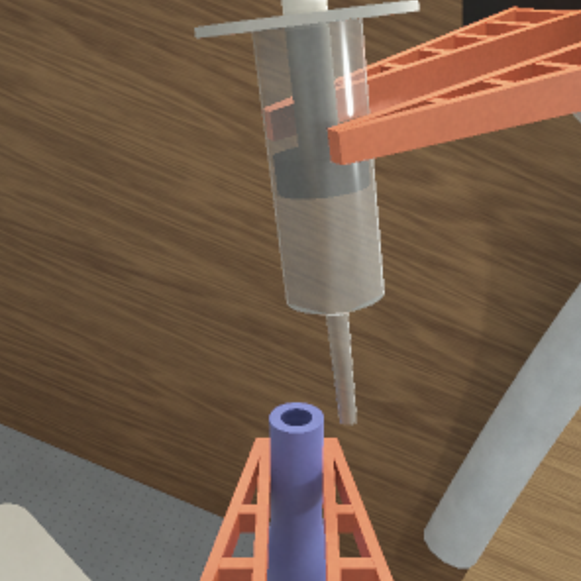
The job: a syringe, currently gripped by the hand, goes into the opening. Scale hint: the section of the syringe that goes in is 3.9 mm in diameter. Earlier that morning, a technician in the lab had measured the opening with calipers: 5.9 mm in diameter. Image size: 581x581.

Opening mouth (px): (296, 417)
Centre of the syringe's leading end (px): (348, 420)
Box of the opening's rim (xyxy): [280, 408, 312, 426]
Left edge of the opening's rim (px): (280, 416)
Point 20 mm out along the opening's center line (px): (296, 319)
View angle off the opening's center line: 57°
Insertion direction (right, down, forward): [0.00, 0.92, 0.39]
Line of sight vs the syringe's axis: 60°
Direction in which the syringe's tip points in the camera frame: [0.12, 0.94, 0.33]
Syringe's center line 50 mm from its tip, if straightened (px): (357, 146)
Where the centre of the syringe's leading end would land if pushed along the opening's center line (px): (348, 423)
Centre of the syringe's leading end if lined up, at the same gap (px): (296, 414)

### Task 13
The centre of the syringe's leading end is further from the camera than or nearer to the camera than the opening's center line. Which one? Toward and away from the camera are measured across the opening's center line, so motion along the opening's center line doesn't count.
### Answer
Nearer

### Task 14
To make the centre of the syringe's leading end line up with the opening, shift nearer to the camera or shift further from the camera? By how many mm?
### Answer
Further, 2 mm

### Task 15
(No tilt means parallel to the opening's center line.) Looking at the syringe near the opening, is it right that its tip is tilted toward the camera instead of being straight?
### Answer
Yes

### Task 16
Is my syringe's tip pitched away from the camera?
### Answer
No.
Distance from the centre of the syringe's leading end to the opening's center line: 10 mm
